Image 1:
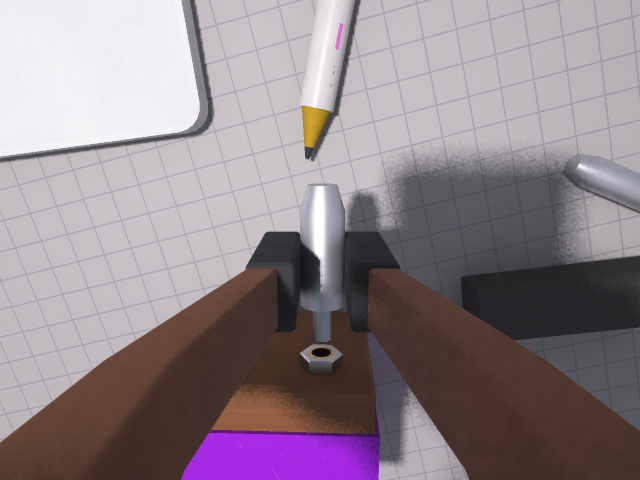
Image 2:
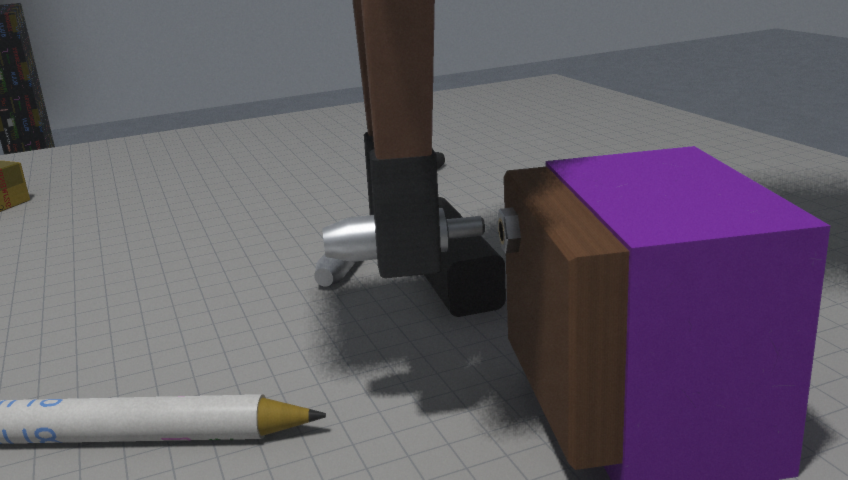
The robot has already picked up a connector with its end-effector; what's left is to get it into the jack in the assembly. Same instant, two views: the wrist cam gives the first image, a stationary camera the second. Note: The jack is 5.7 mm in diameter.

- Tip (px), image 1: (322, 340)
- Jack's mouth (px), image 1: (321, 352)
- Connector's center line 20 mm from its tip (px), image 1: (322, 272)
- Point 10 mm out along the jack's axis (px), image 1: (321, 320)
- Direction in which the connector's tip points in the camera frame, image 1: [0.00, 0.98, 0.22]
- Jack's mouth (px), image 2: (501, 231)
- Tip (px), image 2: (483, 225)
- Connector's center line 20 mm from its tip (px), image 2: (411, 233)
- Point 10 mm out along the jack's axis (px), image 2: (465, 235)
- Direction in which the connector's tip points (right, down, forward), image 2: [0.99, -0.11, 0.10]
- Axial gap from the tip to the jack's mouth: 4.9 mm
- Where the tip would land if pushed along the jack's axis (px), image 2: (500, 223)
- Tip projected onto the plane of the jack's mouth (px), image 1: (322, 356)
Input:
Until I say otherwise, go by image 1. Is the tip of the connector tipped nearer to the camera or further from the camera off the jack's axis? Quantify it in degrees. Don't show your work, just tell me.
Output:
0°
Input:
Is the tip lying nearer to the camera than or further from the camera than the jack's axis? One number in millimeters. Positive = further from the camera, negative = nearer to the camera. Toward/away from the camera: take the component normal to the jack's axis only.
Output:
-2.2
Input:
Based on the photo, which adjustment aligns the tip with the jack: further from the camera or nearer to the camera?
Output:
Further
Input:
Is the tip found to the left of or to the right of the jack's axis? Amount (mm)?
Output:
0.3 mm right
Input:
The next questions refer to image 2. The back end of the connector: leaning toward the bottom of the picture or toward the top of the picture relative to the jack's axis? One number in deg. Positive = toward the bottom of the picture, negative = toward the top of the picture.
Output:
0
